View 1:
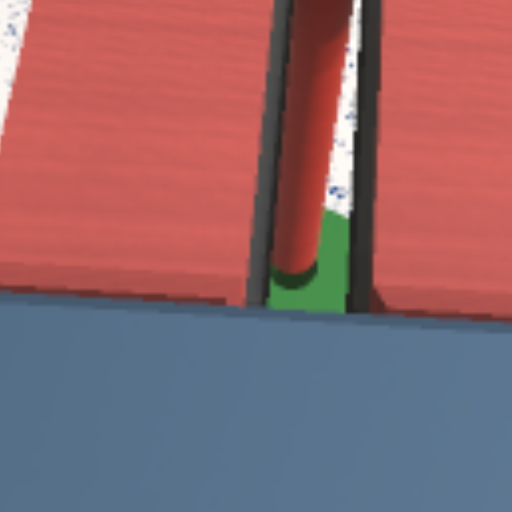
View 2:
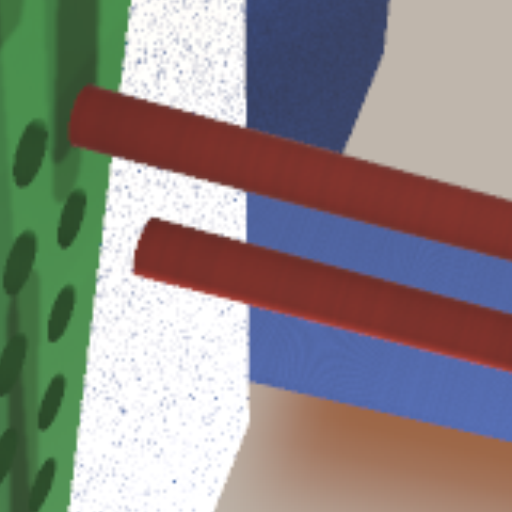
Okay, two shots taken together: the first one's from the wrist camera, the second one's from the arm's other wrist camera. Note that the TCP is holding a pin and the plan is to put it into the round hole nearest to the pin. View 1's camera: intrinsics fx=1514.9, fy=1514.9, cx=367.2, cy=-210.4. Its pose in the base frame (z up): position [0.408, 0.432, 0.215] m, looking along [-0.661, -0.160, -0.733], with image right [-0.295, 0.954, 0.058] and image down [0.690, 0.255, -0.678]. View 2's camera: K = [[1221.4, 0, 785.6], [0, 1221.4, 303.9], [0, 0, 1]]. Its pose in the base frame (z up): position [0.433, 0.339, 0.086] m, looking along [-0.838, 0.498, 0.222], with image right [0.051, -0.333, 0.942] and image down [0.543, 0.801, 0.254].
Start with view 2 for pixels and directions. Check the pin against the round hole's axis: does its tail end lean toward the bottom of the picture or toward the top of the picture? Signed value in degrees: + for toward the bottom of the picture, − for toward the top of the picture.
1

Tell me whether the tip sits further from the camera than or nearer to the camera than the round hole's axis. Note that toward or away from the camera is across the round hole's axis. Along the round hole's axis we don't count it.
nearer

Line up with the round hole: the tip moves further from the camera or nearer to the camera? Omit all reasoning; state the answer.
further

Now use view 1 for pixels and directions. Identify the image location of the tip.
(292, 249)

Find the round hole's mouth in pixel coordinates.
(292, 265)

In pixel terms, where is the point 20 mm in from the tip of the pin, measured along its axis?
(303, 160)

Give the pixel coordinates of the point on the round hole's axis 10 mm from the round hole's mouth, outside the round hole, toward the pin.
(294, 225)

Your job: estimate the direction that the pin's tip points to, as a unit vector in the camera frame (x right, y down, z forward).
[-0.09, 0.68, 0.73]

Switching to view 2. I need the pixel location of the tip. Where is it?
(144, 246)

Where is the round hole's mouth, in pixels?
(72, 217)

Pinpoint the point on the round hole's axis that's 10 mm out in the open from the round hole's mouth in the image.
(186, 246)

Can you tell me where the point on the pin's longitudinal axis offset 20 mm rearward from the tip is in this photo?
(365, 304)

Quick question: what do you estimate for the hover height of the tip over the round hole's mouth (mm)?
6.7

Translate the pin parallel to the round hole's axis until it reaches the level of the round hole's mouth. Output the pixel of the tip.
(66, 226)

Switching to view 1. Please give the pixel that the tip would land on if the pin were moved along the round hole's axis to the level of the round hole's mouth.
(291, 275)
